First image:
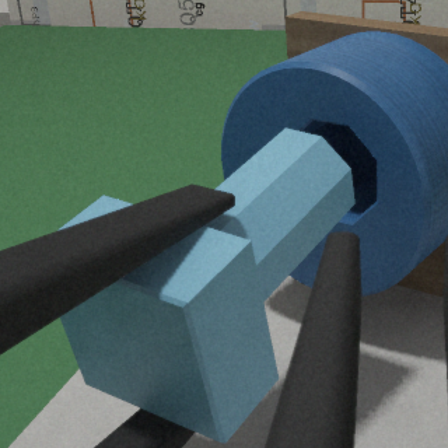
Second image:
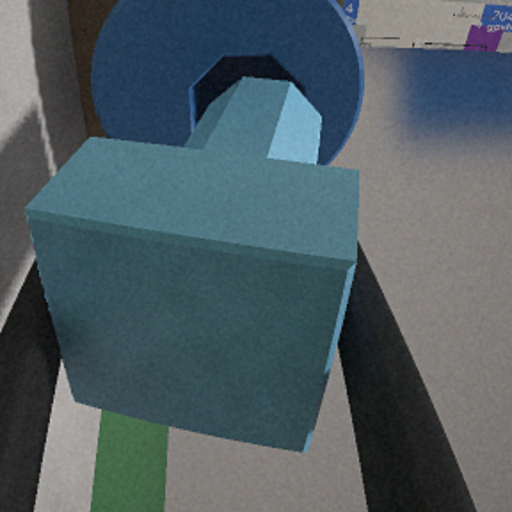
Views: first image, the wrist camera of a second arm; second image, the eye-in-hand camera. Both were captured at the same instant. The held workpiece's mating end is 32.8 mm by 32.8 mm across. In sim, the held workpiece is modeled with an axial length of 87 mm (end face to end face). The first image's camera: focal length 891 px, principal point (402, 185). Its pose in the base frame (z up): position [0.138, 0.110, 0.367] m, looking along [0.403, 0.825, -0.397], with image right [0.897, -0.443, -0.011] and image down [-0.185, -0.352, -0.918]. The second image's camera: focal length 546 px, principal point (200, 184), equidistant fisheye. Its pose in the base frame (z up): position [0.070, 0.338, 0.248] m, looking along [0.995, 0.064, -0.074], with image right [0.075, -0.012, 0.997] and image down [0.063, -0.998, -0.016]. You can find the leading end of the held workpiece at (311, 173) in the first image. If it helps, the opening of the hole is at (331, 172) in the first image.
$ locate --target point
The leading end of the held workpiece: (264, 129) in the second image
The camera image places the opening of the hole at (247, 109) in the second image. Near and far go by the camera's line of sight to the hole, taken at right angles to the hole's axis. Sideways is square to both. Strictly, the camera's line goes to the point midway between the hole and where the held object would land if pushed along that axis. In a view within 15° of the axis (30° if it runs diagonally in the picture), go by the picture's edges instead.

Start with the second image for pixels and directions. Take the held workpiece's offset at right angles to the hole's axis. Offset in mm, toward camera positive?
-1.3 mm
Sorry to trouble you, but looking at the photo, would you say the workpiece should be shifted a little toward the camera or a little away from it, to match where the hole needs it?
toward
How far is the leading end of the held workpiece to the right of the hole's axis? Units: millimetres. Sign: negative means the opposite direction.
4.6
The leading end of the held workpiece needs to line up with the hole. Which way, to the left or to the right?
Left
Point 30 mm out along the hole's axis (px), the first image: (279, 205)
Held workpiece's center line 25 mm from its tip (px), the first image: (267, 215)
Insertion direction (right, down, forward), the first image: [0.48, -0.35, 0.80]
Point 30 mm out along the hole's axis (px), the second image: (250, 153)
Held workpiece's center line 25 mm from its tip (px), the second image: (249, 171)
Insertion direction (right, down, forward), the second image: [0.06, -0.52, 0.85]
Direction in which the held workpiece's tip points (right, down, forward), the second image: [0.25, -0.51, 0.82]
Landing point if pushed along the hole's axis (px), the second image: (262, 112)
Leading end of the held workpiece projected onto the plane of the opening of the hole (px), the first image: (333, 160)
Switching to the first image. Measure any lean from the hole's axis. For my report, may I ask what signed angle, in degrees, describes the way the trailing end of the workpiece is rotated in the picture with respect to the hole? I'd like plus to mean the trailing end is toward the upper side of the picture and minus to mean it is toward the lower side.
-10°
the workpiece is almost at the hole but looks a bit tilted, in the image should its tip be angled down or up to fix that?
its tip should be angled down.
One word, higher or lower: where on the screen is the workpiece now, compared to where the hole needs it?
higher
